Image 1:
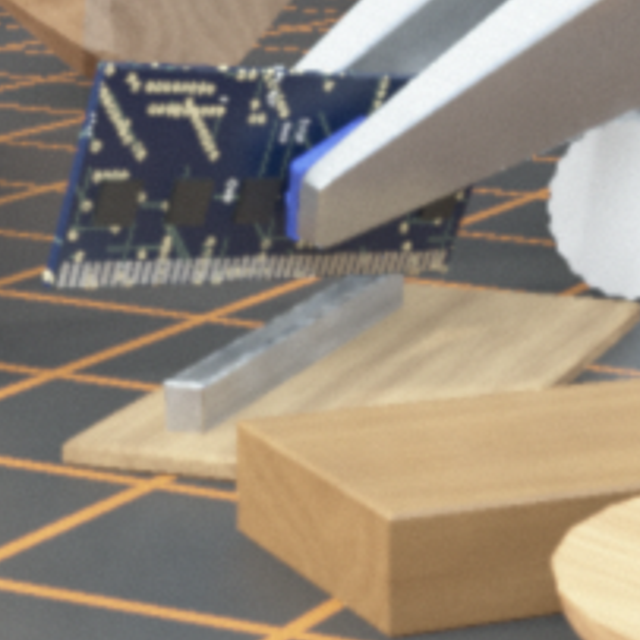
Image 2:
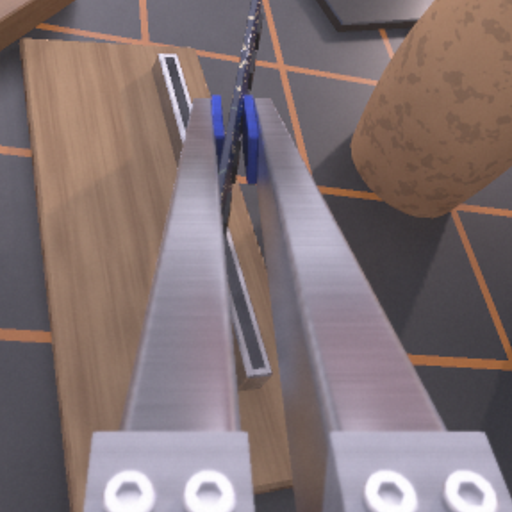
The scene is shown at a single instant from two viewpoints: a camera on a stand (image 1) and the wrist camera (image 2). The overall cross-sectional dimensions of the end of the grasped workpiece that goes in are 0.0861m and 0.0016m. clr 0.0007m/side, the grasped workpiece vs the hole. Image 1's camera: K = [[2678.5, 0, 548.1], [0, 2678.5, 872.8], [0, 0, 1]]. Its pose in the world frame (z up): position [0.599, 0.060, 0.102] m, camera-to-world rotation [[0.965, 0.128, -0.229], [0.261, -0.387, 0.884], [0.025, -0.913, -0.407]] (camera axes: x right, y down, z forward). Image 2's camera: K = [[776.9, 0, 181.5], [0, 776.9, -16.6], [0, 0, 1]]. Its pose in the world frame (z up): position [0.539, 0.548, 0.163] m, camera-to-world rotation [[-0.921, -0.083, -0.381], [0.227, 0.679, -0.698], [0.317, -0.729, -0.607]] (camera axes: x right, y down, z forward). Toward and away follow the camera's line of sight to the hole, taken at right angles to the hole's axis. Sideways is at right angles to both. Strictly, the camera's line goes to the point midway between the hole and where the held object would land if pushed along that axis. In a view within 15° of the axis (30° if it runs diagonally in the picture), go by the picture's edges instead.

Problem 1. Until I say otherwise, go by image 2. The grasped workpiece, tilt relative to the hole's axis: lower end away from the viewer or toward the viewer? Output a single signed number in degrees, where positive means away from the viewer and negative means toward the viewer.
11
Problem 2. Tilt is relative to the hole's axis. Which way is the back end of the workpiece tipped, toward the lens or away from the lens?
Toward the lens
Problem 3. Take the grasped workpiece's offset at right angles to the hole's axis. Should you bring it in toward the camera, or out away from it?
In toward the camera
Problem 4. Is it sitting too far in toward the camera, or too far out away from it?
Too far out away from it
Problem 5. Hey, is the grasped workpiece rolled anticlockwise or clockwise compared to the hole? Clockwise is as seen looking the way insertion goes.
Clockwise
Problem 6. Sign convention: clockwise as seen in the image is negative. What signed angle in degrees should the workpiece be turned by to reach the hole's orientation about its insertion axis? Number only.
25
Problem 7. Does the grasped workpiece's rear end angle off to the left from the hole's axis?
Yes
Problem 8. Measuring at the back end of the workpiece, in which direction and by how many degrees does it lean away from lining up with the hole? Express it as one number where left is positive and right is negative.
+15°
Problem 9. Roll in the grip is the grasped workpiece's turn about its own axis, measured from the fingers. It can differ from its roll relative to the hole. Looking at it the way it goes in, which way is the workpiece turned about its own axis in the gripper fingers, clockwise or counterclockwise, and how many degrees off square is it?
11° clockwise
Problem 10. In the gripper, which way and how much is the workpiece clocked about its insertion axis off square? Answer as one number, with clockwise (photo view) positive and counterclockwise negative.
11°
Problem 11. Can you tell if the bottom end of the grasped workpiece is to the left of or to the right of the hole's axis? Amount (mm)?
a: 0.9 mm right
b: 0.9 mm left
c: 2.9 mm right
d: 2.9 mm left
c
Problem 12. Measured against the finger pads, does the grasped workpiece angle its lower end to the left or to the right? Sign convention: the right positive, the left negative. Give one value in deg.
0
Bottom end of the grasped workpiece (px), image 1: (259, 278)
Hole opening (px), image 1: (295, 317)
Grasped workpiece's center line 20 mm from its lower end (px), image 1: (295, 155)
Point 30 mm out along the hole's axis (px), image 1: (292, 117)
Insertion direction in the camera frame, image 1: [-0.02, 0.91, 0.41]
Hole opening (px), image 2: (207, 188)
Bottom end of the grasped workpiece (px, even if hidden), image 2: (232, 168)
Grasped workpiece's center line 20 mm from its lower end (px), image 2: (236, 119)
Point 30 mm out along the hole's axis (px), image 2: (251, 112)
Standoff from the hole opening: 5.9 mm
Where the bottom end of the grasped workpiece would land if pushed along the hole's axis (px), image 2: (224, 182)
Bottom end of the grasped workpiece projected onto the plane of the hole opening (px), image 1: (259, 316)
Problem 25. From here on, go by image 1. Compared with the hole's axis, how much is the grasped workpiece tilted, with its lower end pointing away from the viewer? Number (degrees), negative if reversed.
8
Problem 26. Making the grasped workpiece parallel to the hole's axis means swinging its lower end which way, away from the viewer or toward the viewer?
Toward
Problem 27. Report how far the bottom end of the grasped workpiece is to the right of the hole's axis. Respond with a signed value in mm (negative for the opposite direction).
-5.4
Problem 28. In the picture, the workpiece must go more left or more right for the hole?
More right
